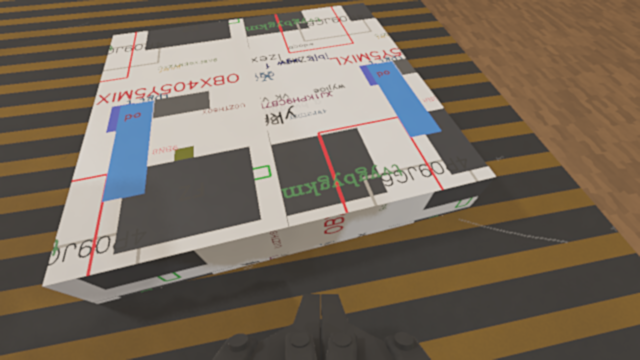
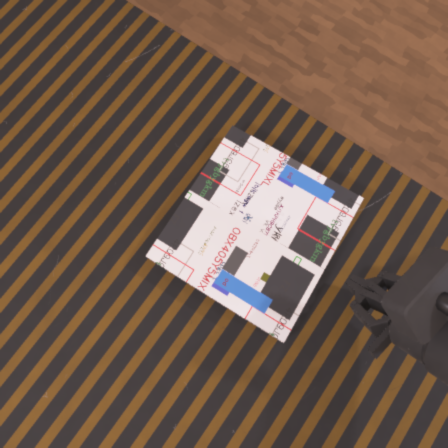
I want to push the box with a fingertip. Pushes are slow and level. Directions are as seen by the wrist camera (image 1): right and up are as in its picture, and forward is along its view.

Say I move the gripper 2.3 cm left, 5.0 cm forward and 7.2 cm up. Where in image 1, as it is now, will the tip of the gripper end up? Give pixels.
[276, 130]

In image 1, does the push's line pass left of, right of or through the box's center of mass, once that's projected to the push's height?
Through it

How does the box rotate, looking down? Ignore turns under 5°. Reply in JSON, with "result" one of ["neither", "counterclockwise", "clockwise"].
{"result": "neither"}

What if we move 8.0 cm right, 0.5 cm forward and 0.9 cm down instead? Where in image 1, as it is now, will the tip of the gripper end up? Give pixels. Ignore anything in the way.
[544, 337]

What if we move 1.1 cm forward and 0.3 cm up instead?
[320, 296]
